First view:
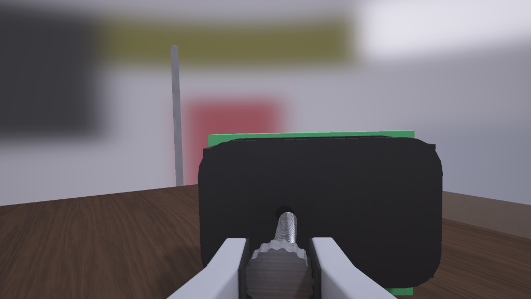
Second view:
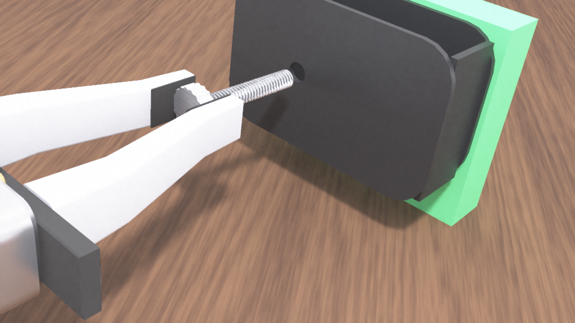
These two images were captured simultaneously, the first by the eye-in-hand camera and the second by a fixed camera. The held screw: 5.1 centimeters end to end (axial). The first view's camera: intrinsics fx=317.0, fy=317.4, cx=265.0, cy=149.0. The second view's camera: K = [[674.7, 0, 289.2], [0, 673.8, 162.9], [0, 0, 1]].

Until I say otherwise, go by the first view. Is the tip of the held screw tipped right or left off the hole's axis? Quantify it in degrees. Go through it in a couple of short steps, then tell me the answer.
Tip at [288, 220]
50 mm back along its center line: [279, 280]
If it were straight, that would be at [294, 274]
The difference has a component of 15.9 px left
At about 3.65 px/mm, that's 15.9 / 3.65 = 4.4 mm
Its tail end leans asin(4.4 / 50) = 5° that way, so its tip points right
Answer: right, 5°

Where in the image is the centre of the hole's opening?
[284, 215]

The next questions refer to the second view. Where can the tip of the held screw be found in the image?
[287, 78]

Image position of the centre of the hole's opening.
[296, 72]

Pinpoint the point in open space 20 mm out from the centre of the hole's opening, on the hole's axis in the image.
[264, 83]

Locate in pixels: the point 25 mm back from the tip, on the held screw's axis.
[241, 93]

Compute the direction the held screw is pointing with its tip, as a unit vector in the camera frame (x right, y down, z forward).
[0.72, -0.32, 0.62]

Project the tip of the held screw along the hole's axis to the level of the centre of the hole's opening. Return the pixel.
[298, 74]

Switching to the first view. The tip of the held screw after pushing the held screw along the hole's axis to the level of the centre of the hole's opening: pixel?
[287, 215]
